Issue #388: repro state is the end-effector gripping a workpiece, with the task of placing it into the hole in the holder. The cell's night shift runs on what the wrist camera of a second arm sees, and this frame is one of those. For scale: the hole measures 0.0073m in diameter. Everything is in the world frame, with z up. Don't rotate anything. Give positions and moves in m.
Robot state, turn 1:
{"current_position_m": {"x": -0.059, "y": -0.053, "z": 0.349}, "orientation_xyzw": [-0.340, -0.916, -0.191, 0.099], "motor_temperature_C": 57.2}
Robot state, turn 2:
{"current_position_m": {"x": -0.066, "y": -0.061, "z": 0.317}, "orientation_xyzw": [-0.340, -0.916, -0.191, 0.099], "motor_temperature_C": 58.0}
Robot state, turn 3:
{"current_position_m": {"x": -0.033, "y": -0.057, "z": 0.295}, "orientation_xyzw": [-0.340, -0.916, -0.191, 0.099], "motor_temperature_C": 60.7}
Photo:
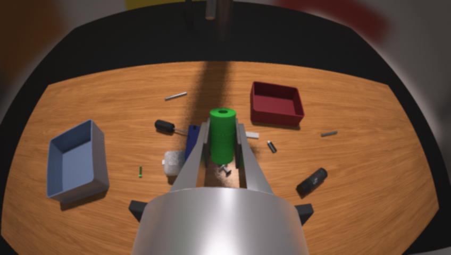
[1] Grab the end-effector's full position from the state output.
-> {"x": -0.033, "y": -0.057, "z": 0.295}
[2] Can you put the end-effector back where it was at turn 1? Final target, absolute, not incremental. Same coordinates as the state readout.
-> {"x": -0.059, "y": -0.053, "z": 0.349}
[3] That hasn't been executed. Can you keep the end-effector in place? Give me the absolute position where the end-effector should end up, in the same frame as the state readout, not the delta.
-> {"x": -0.033, "y": -0.057, "z": 0.295}
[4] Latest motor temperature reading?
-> 60.7 C
